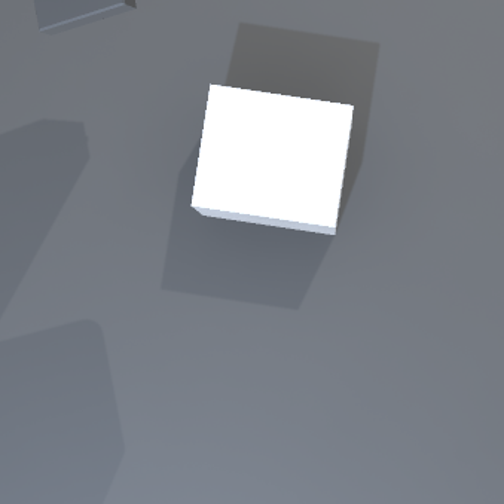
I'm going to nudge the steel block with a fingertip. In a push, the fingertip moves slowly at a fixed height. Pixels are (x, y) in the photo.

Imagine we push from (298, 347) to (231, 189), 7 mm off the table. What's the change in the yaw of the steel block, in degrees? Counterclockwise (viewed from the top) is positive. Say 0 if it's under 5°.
-37
